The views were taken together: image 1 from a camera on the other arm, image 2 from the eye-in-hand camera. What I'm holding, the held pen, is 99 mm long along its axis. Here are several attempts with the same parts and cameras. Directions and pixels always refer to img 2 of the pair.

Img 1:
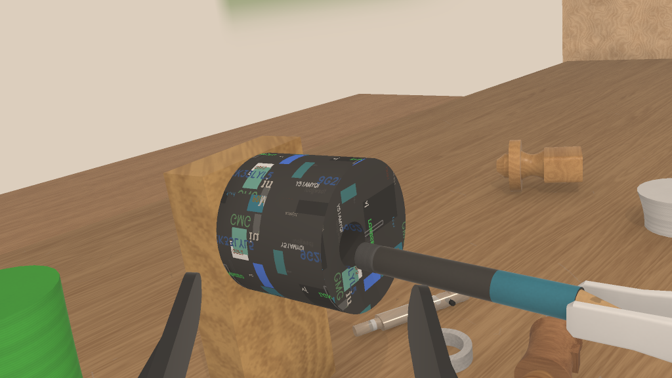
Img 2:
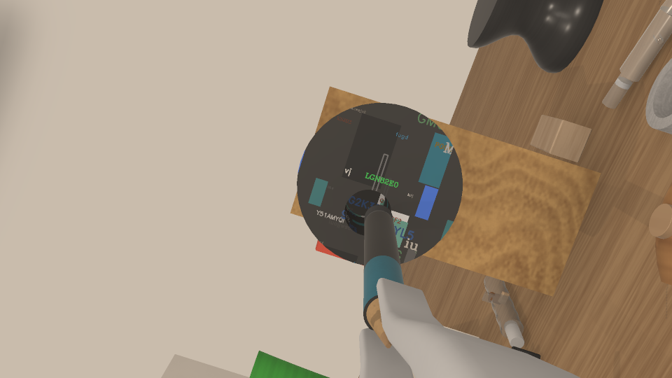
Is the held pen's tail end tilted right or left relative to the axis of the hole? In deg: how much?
2 degrees left

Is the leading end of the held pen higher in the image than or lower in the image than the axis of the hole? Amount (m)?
0.0013 m lower
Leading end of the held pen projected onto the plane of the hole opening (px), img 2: (378, 216)
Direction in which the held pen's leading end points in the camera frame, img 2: [0.06, -0.22, 0.97]
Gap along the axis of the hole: 0.0035 m

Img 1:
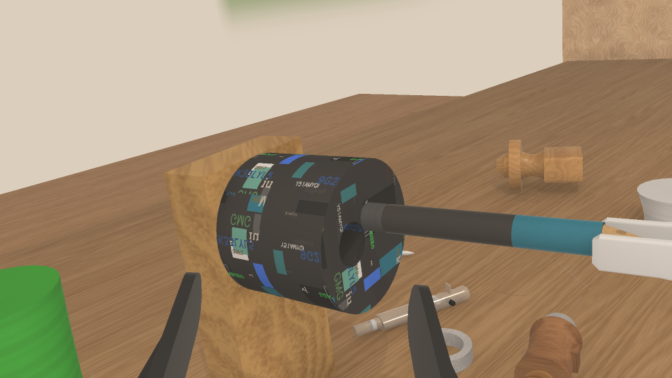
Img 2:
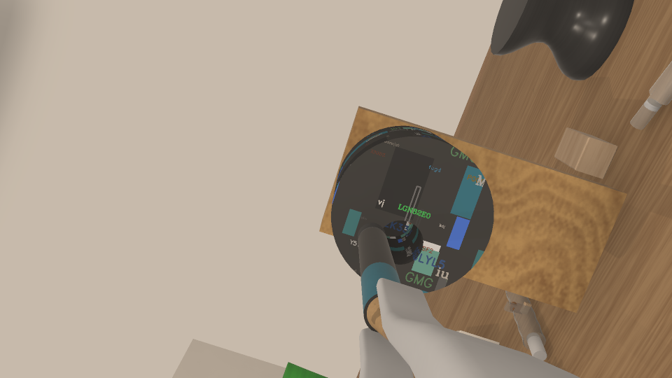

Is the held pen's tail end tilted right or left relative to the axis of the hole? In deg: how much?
1 degree right

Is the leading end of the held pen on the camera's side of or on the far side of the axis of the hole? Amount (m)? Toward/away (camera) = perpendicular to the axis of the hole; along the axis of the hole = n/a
0.0069 m to the camera's side
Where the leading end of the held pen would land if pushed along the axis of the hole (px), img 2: (371, 231)
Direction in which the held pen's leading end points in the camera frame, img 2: [0.03, -0.13, 0.99]
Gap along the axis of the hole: 0.0071 m
